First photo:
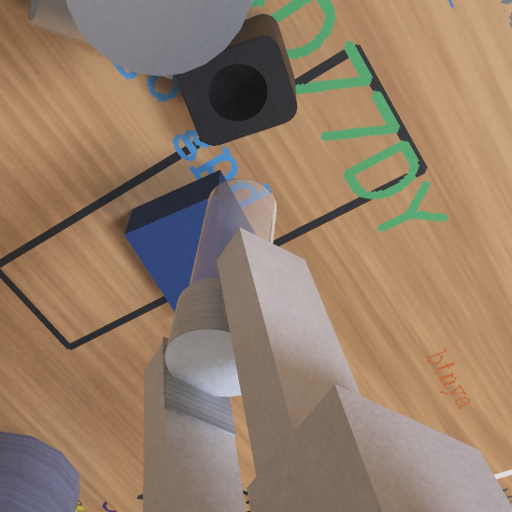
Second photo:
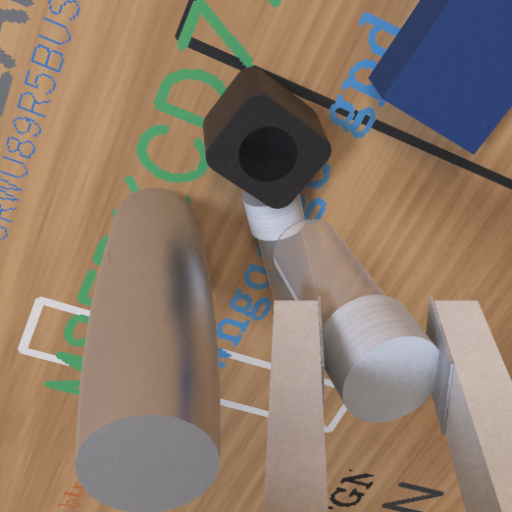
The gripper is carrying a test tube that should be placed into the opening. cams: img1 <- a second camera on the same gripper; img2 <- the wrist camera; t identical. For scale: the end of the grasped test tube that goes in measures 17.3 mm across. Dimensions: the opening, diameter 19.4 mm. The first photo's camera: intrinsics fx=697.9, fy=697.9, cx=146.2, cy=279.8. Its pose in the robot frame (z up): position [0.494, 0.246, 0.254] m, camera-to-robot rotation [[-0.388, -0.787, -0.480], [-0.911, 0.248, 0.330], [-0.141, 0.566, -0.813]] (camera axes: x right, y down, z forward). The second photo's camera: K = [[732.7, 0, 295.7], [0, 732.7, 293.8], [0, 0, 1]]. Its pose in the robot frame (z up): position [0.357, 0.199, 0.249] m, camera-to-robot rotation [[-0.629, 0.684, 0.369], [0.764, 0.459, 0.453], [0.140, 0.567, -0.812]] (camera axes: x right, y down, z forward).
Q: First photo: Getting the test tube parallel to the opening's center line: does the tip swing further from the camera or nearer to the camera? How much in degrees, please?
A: 9 degrees further
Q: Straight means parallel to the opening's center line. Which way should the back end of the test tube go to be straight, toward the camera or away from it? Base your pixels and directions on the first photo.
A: Toward the camera, by 9°.
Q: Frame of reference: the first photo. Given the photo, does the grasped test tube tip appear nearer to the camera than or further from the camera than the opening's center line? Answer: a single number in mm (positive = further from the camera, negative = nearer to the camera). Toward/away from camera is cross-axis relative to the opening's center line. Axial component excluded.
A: 4.2
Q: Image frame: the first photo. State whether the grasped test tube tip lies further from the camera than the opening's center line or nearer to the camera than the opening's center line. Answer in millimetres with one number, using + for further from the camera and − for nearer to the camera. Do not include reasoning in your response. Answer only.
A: 4.2
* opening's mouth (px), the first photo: [237, 93]
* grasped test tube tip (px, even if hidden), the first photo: [242, 204]
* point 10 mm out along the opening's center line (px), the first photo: [236, 104]
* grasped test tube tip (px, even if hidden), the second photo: [305, 248]
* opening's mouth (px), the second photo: [268, 154]
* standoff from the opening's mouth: 68.5 mm
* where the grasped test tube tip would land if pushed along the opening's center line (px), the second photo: [273, 139]
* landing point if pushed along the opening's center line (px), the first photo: [248, 105]
